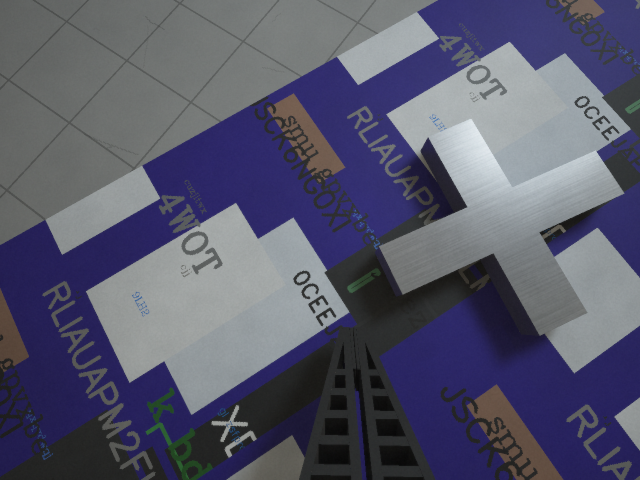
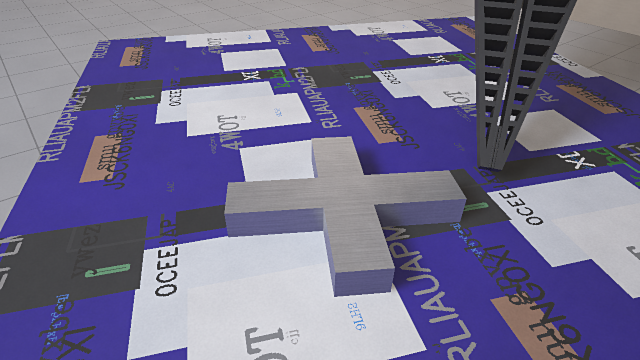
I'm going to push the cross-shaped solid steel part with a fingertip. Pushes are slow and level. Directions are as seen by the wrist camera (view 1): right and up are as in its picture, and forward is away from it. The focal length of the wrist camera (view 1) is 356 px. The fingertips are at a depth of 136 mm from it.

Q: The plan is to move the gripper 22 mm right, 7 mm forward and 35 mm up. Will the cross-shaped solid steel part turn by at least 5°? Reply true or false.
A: true

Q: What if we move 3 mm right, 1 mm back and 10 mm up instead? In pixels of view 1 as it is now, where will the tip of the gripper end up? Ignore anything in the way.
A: (360, 312)

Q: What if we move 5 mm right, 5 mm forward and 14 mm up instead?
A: (364, 299)

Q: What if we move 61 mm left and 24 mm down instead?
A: (191, 400)

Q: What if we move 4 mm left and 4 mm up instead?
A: (341, 327)
